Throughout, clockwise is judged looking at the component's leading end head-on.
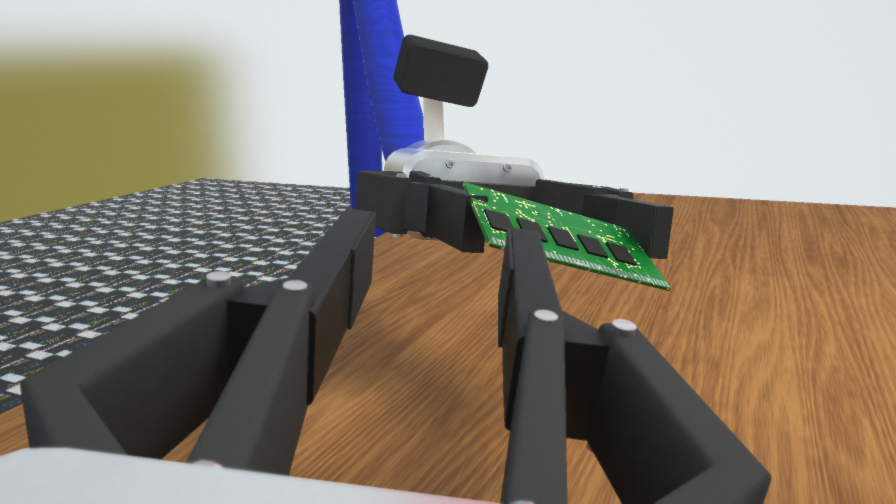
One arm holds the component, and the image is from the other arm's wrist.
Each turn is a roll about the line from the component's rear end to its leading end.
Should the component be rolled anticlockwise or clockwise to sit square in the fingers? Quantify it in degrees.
anticlockwise, 13 deg
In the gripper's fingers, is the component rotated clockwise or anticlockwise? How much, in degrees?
clockwise, 13 deg
